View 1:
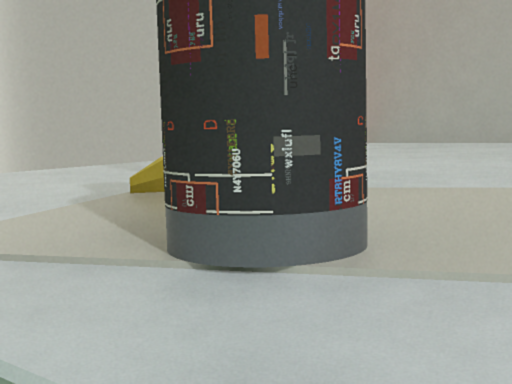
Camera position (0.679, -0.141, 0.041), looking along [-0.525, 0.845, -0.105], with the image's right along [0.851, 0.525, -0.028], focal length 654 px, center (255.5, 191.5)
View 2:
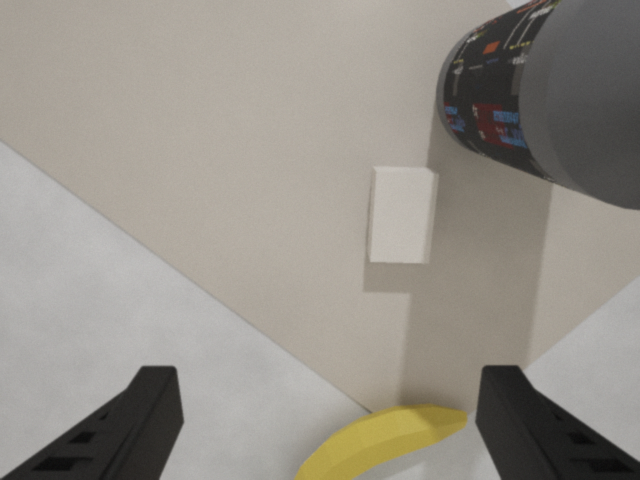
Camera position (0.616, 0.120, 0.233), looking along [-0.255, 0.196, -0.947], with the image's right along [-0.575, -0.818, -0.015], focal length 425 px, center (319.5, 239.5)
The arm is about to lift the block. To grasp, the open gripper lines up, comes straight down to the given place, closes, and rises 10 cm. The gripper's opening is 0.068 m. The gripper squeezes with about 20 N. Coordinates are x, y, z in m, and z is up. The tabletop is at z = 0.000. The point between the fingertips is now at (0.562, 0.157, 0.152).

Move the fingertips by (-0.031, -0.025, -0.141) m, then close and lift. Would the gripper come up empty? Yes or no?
No

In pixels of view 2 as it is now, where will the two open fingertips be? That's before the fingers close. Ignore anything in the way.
(334, 243) and (458, 242)

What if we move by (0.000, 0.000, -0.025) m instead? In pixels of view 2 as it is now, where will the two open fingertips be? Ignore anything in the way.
(210, 337) and (448, 337)

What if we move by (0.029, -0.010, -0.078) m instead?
(217, 194) and (395, 193)
